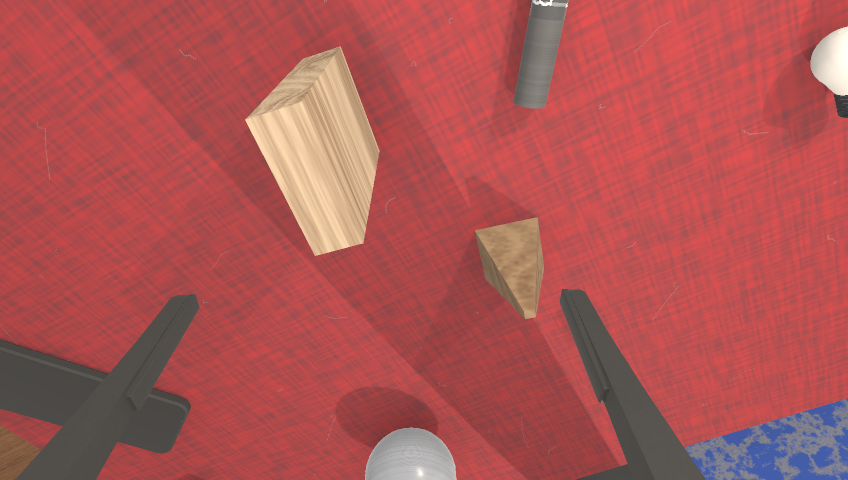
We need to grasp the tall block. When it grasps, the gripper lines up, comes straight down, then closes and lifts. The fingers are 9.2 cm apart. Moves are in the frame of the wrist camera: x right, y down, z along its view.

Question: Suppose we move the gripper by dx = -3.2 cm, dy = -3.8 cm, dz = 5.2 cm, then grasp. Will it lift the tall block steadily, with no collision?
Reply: Yes.

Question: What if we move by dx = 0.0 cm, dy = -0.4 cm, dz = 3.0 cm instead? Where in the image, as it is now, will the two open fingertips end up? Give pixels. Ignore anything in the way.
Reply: [243, 276] and [533, 272]

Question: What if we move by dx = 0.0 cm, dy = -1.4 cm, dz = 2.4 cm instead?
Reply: [235, 244] and [538, 239]

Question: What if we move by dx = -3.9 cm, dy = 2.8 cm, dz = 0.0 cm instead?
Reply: [42, 411] and [405, 405]

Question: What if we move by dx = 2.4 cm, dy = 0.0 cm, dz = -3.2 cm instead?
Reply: [243, 321] and [734, 314]

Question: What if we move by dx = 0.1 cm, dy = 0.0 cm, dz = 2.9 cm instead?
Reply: [244, 288] and [536, 284]

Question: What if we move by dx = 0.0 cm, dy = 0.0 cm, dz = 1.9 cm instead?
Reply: [228, 292] and [542, 287]

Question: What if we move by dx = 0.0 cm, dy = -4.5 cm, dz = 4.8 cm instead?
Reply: [261, 156] and [520, 153]
